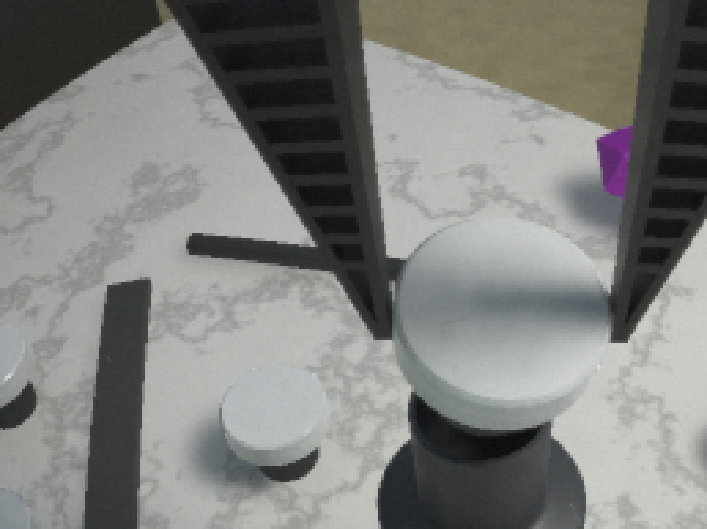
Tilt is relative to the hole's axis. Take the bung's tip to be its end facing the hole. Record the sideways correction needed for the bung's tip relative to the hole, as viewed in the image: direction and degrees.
Right, 5.9°

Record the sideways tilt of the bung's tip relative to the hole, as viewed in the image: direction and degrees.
Left, 5.9°

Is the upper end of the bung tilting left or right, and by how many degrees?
Right, 5.9 degrees

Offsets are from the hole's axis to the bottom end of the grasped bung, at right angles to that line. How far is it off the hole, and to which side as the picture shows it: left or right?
1 mm to the right

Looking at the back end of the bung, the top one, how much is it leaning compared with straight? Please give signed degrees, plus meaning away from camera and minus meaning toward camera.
-14.3°

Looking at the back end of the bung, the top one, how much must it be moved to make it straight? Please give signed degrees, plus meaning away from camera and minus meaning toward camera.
+14.3°
